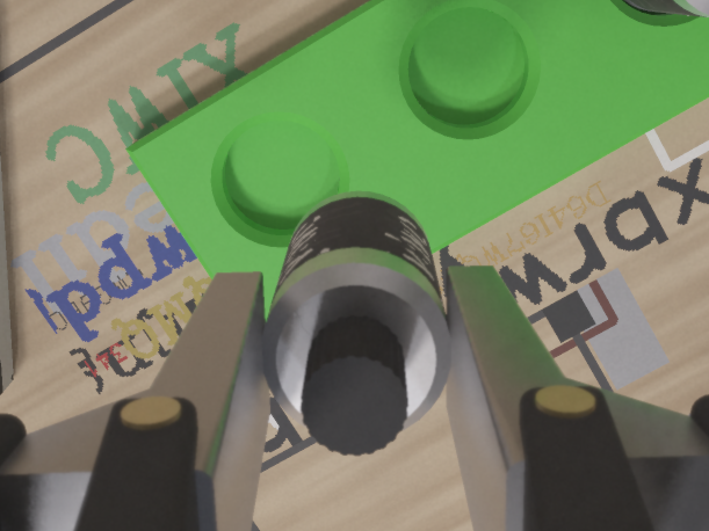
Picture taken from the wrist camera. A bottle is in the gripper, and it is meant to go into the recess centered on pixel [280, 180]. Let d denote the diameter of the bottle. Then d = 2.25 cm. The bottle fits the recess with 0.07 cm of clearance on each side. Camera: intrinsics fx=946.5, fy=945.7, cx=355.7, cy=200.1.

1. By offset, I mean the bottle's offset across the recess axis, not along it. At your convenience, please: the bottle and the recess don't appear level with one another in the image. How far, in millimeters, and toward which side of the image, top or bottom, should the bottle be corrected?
Toward the top, 3 mm
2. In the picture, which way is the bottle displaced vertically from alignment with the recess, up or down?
Down
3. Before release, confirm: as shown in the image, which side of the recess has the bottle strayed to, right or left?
Right
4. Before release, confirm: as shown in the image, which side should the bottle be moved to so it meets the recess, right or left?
Left
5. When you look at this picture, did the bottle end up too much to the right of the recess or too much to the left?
right
